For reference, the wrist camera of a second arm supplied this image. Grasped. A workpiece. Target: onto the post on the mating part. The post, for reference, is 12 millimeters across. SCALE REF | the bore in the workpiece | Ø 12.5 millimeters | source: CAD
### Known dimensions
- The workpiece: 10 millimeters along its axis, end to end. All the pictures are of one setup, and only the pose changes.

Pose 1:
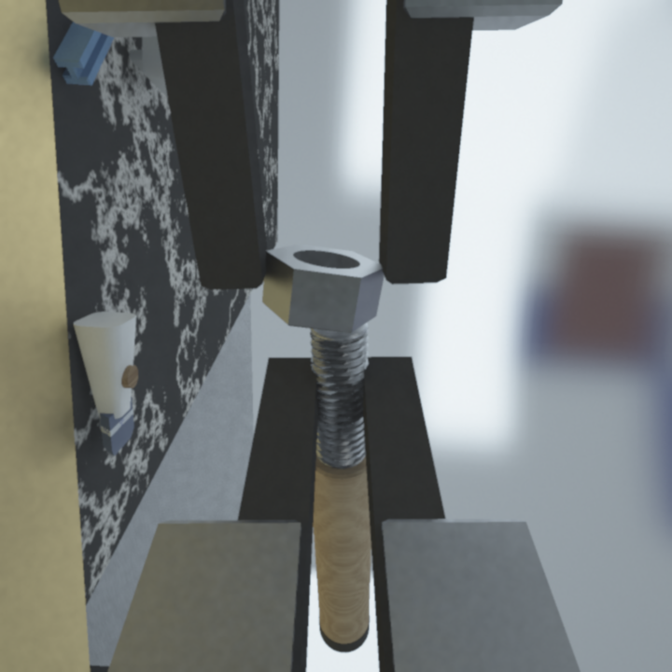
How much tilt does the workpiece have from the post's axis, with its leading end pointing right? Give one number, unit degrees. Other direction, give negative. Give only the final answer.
-9
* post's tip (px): (338, 324)
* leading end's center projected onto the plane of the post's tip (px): (320, 327)
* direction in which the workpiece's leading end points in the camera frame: [-0.14, 0.91, 0.40]
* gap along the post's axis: 3.5 mm

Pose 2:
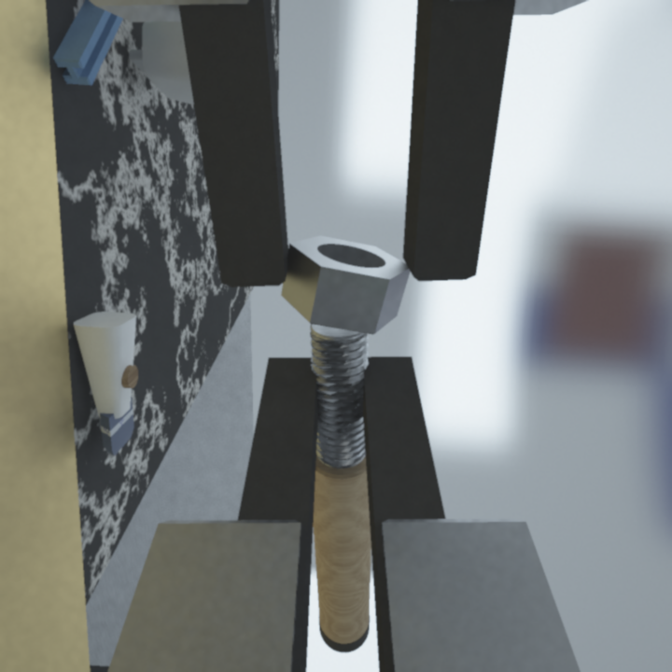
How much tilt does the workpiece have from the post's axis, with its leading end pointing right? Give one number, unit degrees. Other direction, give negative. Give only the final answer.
-13
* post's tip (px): (338, 324)
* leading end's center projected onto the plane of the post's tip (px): (340, 331)
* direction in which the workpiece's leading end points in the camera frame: [-0.21, 0.87, 0.44]
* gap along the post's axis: 5.0 mm

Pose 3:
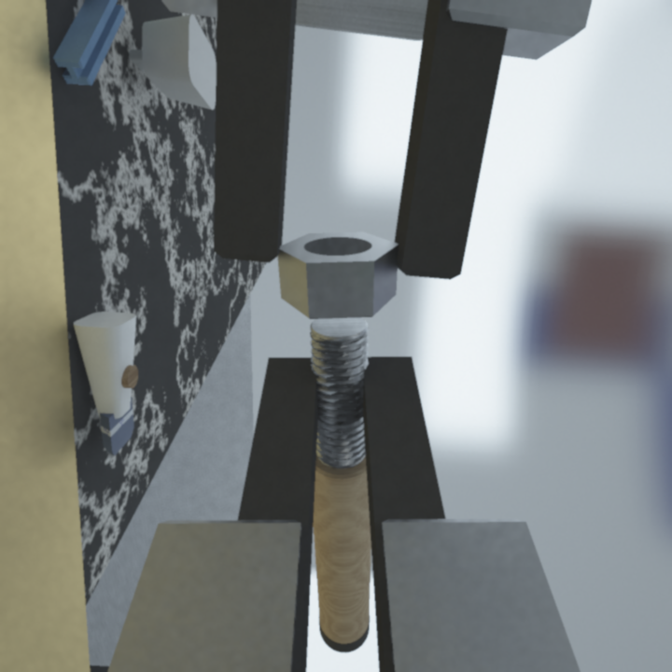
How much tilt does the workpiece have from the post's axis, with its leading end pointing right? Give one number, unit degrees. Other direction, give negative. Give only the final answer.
0
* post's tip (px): (338, 324)
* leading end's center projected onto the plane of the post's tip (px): (339, 324)
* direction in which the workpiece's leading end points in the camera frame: [0.02, 0.89, 0.46]
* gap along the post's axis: 5.7 mm

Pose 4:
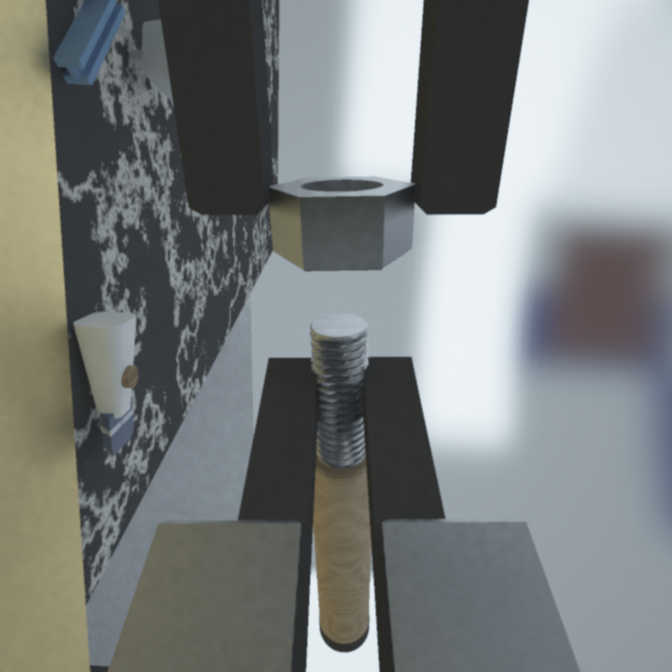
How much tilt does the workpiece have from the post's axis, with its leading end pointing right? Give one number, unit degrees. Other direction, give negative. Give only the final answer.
0
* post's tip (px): (338, 324)
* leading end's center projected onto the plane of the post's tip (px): (343, 347)
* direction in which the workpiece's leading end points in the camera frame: [0.02, 0.89, 0.46]
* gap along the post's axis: 17.5 mm

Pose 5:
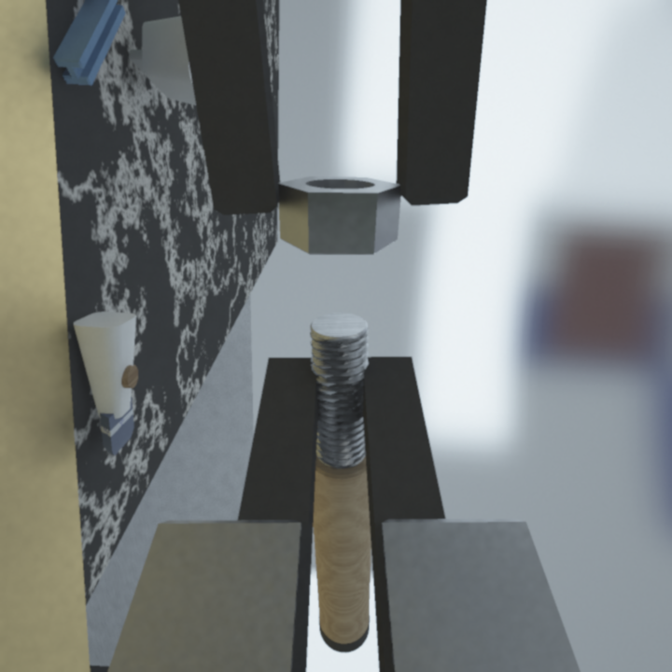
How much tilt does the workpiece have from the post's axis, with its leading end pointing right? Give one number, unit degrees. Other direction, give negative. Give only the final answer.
-2
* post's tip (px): (338, 324)
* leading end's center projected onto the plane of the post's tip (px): (340, 316)
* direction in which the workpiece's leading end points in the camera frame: [-0.02, 0.89, 0.46]
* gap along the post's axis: 15.9 mm

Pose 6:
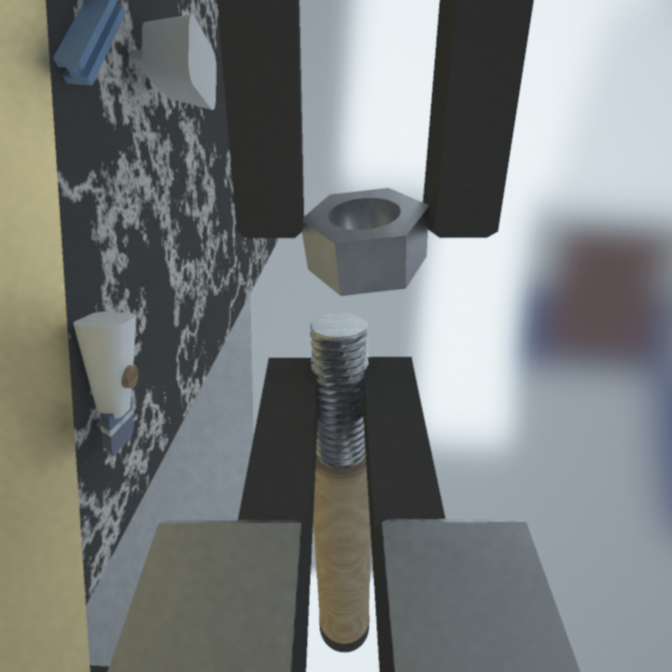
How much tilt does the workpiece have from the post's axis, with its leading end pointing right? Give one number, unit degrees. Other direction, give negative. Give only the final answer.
4
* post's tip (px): (338, 324)
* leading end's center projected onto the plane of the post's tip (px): (366, 323)
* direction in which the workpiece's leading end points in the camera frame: [0.10, 0.76, 0.65]
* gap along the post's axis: 12.2 mm

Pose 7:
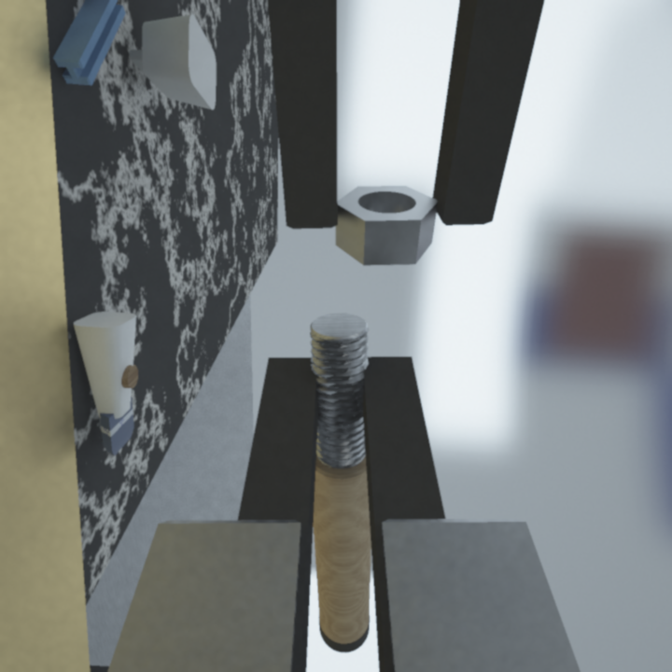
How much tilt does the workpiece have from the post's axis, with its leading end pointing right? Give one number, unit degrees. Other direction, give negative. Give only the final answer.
-1
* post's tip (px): (338, 324)
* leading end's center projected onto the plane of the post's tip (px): (382, 287)
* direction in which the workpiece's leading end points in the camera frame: [0.01, 0.78, 0.63]
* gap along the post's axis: 10.2 mm

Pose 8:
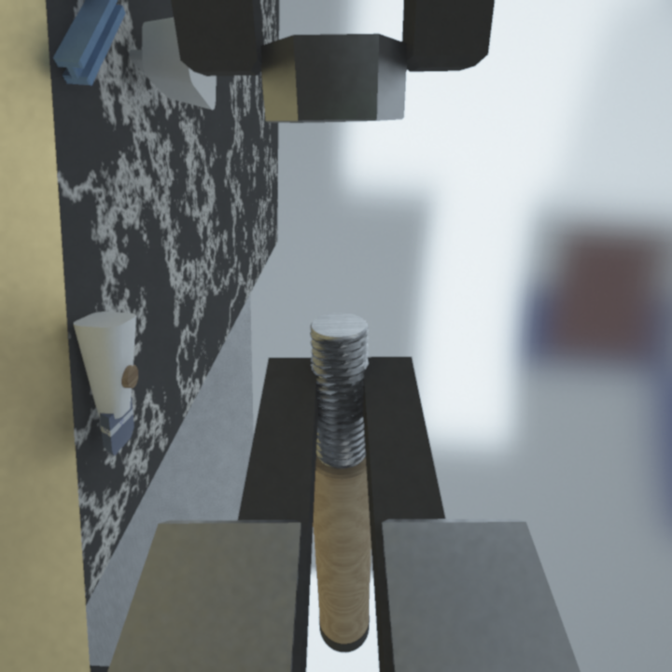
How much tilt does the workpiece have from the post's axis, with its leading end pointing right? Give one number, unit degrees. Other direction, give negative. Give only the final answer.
0
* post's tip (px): (338, 324)
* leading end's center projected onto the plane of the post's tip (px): (338, 324)
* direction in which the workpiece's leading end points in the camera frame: [0.02, 0.89, 0.46]
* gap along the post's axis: 36.1 mm
